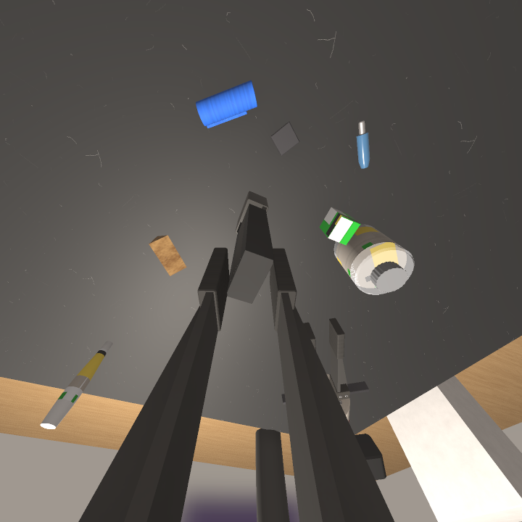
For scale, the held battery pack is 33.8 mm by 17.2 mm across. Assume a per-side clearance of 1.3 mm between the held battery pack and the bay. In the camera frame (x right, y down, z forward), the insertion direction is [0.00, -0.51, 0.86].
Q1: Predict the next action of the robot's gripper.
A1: It's lined up and straight, so push it straight in.

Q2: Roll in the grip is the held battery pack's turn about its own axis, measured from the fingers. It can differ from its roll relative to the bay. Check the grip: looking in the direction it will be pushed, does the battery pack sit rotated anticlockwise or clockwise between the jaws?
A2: It sits rotated clockwise between the jaws.

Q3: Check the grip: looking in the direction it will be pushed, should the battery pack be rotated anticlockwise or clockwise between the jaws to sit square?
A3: It should be rotated anticlockwise between the jaws.
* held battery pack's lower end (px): (251, 222)
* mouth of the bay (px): (251, 220)
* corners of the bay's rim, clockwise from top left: (248, 200), (267, 207), (253, 238), (236, 232)
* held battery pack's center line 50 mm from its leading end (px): (250, 244)
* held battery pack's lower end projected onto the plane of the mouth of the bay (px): (251, 219)
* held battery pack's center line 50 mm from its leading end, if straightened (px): (250, 244)
